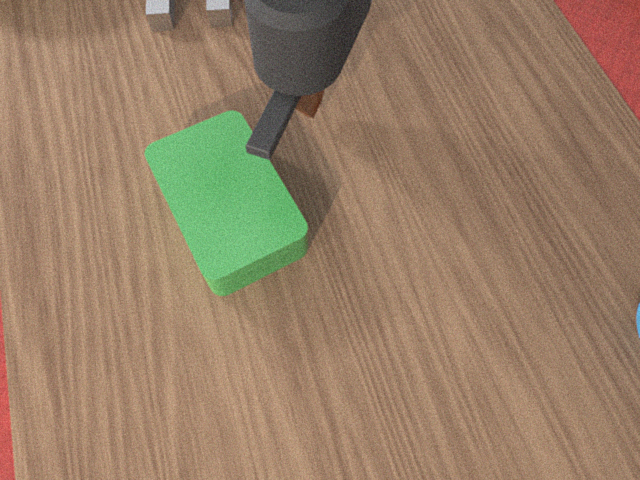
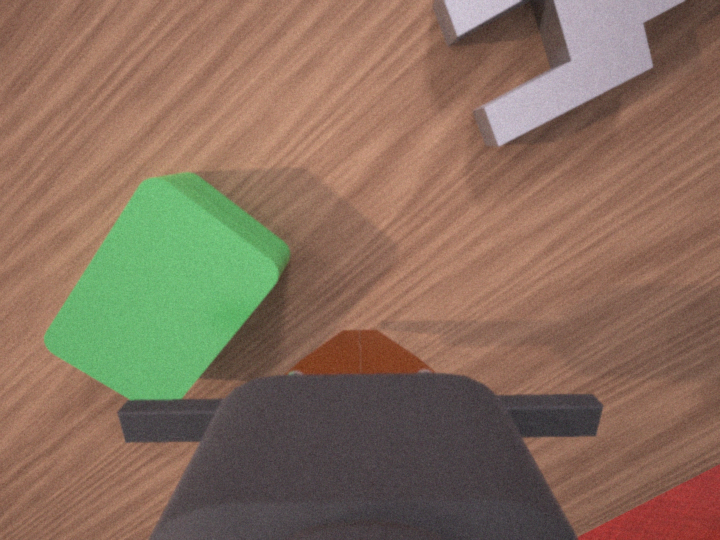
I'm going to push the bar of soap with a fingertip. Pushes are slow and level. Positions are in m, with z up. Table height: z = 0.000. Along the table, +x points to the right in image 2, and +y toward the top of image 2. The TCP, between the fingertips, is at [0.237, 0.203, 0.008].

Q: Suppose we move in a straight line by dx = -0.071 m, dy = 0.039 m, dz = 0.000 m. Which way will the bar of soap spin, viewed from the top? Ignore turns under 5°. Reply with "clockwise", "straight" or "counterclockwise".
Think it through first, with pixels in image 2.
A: The push goes from [359, 333] to [168, 241].
In image 2, it goes mostly left.
The center of mass is at [173, 296]. Projected to the push's height, it's at [178, 292].
The push's line passes above the center of mass.
Pushing left, above the center of mass, turns it counterclockwise.
Answer: counterclockwise

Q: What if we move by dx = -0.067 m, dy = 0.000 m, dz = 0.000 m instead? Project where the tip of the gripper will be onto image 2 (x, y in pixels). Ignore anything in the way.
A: [194, 334]

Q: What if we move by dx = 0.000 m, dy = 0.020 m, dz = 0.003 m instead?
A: [359, 290]

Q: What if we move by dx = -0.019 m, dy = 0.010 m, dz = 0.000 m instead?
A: [311, 311]

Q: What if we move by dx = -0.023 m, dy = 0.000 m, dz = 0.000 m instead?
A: [304, 333]

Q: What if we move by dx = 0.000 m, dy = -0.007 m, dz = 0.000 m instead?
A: [359, 349]
